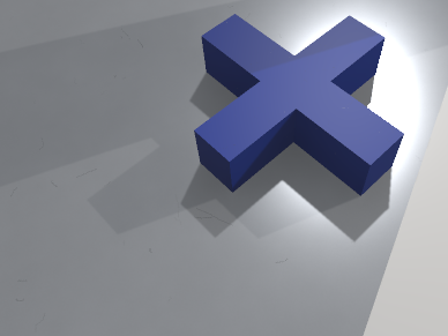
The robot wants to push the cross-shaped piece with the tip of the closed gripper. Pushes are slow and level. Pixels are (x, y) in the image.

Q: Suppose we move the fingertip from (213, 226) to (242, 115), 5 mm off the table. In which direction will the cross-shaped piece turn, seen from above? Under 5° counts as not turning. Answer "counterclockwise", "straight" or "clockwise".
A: clockwise
